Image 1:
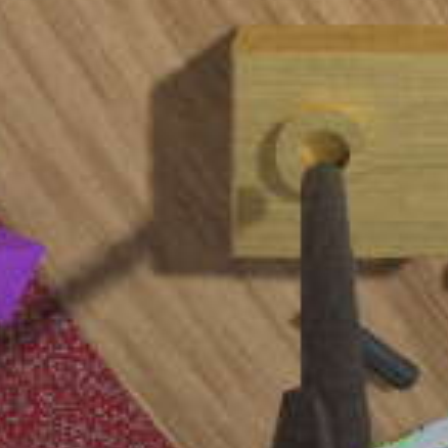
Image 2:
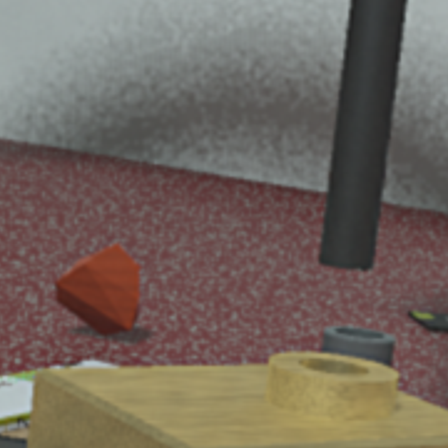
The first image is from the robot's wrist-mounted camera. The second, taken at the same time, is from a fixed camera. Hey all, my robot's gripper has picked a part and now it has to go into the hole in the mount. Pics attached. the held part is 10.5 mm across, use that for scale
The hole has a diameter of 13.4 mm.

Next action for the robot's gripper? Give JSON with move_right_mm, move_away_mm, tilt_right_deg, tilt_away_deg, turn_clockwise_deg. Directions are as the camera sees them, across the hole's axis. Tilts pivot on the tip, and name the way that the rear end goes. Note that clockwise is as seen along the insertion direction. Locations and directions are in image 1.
{"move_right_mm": 0.5, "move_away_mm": -0.9, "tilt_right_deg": 0, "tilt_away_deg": 0, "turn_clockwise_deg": 0}

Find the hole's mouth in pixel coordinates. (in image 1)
(323, 154)

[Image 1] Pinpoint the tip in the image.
(323, 181)

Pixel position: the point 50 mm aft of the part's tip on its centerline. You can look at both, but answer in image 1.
(327, 260)

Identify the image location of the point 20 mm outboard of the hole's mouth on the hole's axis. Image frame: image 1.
(325, 179)

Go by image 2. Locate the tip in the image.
(345, 265)

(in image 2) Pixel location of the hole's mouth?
(333, 366)

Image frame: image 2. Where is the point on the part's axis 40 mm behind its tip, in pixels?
(372, 50)

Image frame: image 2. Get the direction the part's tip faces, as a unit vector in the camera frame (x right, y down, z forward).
[-0.12, 0.98, 0.17]

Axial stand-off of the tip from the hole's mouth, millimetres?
19.2 mm

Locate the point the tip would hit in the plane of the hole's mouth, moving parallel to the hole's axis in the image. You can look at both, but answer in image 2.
(333, 365)

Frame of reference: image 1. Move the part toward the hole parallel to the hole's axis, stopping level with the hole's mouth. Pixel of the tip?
(321, 157)
